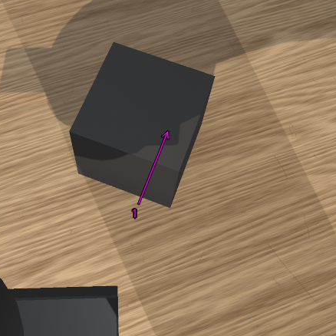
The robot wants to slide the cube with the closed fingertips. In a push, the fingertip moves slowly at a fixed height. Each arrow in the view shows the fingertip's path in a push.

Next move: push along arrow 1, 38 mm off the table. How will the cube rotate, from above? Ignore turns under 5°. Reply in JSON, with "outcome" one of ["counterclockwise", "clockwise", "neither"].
{"outcome": "counterclockwise"}
